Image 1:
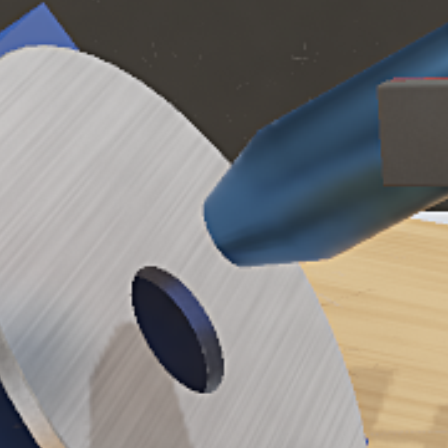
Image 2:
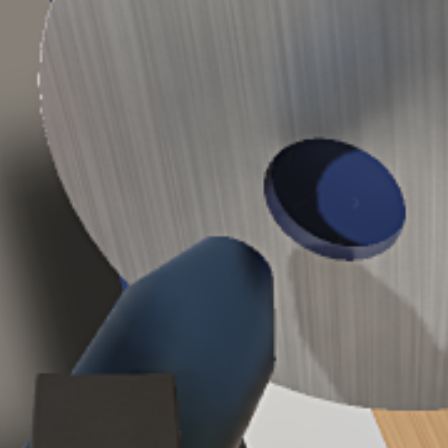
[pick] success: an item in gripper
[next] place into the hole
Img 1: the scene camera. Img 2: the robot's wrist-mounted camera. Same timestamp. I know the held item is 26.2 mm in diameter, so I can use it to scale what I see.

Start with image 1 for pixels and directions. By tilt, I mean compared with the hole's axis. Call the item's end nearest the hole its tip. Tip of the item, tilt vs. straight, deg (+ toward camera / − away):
-2.5°

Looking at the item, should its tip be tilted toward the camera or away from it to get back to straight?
toward

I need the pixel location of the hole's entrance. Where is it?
(178, 329)

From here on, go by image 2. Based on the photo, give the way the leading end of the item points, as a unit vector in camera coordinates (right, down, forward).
[0.45, -0.56, 0.70]

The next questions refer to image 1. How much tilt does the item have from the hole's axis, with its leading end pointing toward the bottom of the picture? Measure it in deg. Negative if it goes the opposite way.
-2.6

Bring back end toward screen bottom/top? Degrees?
Toward screen top, 2.6°

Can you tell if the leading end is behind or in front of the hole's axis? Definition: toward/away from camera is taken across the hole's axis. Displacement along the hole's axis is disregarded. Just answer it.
In front

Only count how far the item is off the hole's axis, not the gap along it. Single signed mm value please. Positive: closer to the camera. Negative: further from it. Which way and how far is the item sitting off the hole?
3

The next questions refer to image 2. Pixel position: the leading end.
(231, 269)

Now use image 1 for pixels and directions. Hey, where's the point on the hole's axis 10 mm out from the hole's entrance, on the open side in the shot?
(219, 304)

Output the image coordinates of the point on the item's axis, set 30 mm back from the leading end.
(362, 157)

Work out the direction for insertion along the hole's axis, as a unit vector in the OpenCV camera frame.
[-0.76, 0.49, 0.42]

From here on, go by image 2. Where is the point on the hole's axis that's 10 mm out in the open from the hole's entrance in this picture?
(315, 237)

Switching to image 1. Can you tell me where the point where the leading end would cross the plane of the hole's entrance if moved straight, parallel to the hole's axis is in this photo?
(142, 283)

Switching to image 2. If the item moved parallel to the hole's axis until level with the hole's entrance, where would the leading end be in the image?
(275, 196)

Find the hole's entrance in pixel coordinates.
(333, 202)

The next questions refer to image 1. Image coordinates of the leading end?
(228, 230)

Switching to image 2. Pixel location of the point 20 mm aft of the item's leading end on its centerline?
(183, 358)

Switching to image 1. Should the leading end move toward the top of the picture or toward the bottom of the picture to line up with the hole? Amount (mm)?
Down, 11 mm

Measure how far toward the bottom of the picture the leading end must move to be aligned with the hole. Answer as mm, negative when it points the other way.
11

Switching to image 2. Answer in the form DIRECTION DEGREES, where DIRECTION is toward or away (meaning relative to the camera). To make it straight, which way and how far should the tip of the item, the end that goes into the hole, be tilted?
away 1.7

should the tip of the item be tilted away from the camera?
yes
